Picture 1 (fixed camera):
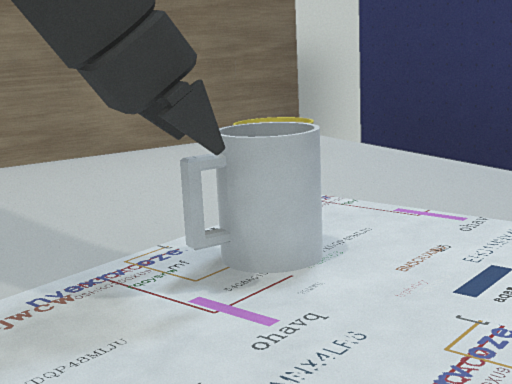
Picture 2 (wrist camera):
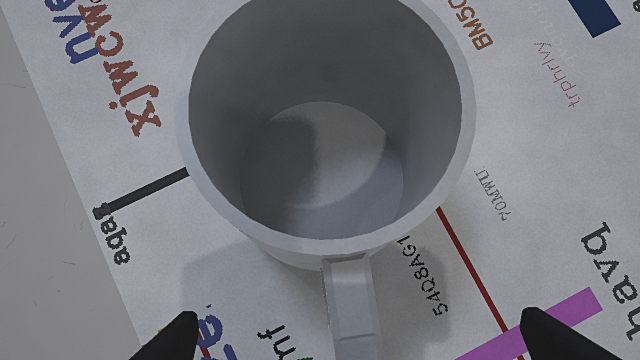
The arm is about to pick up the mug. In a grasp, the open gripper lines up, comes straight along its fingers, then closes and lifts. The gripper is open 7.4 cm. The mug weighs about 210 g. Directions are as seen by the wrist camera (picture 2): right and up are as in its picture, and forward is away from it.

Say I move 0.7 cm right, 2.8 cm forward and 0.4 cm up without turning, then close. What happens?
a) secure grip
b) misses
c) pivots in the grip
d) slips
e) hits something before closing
a

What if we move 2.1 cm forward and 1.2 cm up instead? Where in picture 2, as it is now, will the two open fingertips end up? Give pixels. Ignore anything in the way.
[216, 256] and [490, 253]

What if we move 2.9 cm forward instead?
[221, 295] and [482, 292]

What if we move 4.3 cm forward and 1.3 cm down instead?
[230, 328] and [468, 325]

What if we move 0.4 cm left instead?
[182, 322] and [505, 318]

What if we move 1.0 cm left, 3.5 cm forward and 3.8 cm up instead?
[192, 161] and [441, 159]

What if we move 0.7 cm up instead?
[198, 289] and [520, 286]
